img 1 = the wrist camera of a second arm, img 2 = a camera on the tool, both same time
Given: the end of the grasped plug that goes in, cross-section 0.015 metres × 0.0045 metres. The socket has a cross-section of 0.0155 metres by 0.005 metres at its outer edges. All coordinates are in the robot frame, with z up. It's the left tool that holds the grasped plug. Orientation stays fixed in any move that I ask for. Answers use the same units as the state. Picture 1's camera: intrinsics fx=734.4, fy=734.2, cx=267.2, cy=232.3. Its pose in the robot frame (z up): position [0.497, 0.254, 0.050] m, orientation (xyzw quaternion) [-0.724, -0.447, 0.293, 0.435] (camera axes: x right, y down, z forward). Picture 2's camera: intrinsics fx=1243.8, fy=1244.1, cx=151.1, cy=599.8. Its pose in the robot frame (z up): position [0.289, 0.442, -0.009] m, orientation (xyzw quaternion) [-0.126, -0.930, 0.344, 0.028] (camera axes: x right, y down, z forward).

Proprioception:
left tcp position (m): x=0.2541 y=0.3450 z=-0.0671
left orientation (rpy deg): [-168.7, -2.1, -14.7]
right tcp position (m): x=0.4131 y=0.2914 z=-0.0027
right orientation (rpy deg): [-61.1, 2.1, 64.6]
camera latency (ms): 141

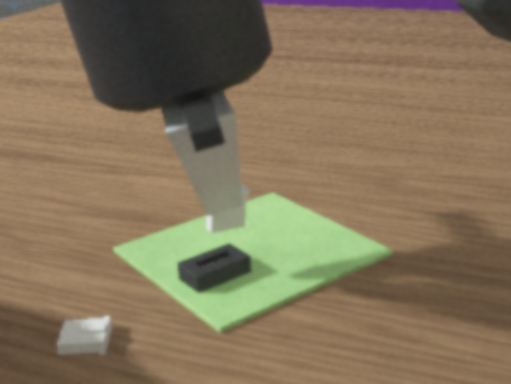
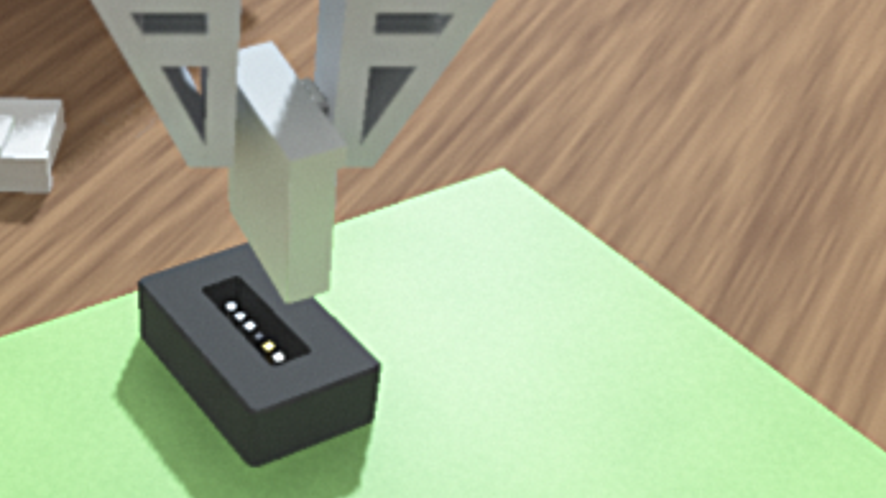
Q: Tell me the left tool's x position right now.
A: 0.2541 m

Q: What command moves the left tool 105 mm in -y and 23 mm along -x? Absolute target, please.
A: x=0.2311 y=0.2400 z=-0.0671

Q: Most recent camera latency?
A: 141 ms
